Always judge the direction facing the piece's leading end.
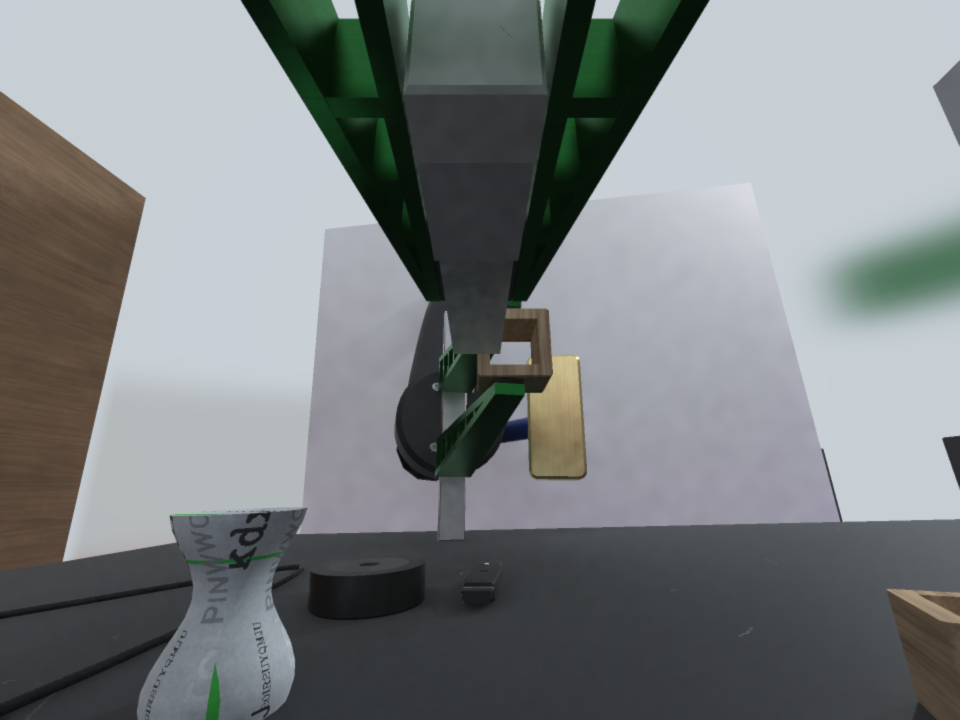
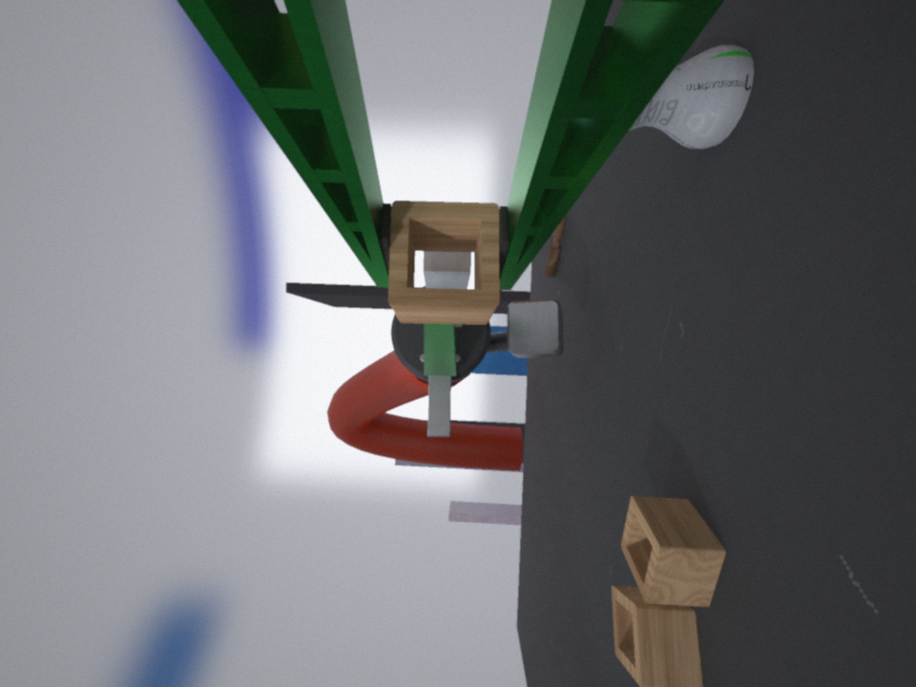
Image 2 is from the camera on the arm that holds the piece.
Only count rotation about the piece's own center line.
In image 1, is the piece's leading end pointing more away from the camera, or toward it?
toward
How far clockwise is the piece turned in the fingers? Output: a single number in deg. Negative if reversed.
0
